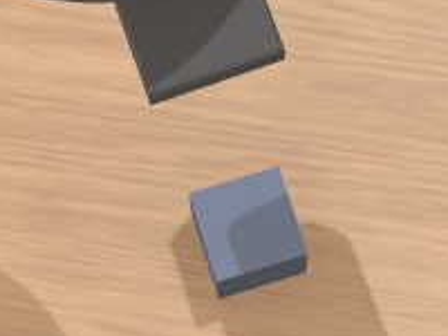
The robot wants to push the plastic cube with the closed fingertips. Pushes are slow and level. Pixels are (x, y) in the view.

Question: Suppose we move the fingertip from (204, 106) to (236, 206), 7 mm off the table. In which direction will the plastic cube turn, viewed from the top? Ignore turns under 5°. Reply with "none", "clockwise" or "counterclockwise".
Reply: none
